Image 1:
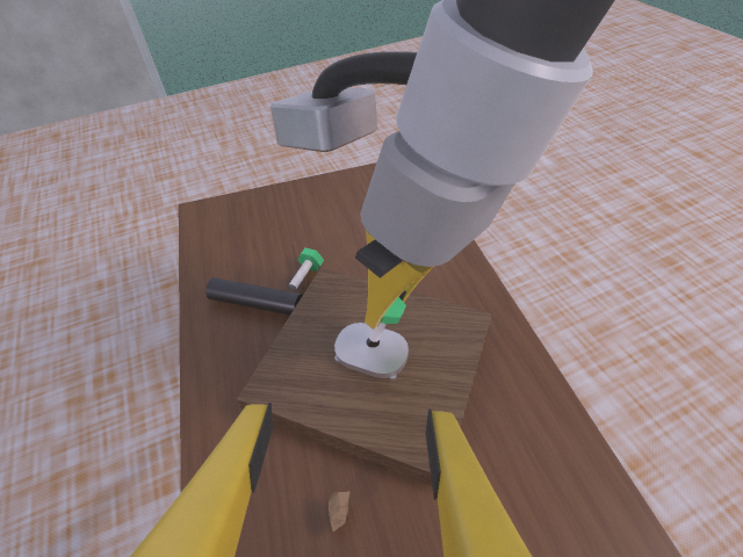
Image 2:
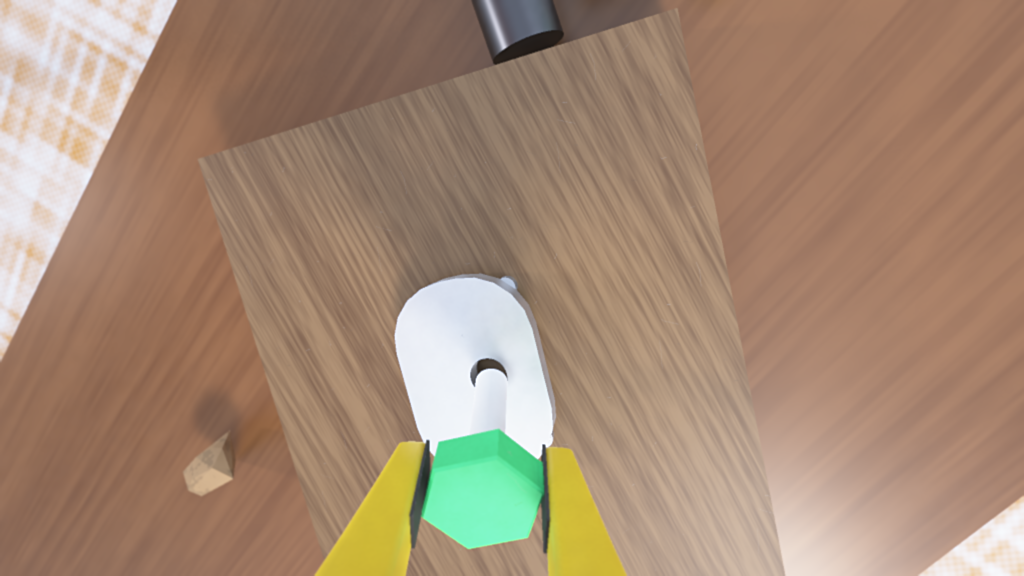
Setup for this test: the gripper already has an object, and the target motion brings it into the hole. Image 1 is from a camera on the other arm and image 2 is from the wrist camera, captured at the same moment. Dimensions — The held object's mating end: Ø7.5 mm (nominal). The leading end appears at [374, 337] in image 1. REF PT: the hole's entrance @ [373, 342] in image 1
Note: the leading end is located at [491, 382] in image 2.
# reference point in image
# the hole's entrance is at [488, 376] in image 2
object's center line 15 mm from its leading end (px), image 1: [379, 324]
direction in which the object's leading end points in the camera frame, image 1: [-0.26, 0.65, 0.71]
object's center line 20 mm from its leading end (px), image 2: [487, 438]
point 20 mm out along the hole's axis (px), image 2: [465, 408]
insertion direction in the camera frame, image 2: [0.21, -0.19, 0.96]
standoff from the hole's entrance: 3.7 mm
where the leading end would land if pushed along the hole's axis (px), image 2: [495, 376]
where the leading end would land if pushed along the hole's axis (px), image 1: [374, 340]
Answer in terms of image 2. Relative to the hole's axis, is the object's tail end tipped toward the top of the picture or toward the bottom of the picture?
down
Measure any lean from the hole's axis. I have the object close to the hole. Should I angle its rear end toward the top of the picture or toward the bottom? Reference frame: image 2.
Top
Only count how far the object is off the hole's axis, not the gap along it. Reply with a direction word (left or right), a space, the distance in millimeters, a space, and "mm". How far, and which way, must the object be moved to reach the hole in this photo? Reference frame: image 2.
left 1.7 mm
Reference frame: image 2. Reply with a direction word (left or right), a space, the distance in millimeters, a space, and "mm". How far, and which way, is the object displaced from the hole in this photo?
right 1.7 mm
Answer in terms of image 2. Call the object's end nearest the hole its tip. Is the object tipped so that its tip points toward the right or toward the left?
Its tip points toward the left.
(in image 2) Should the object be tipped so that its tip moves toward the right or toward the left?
Its tip should move toward the right.
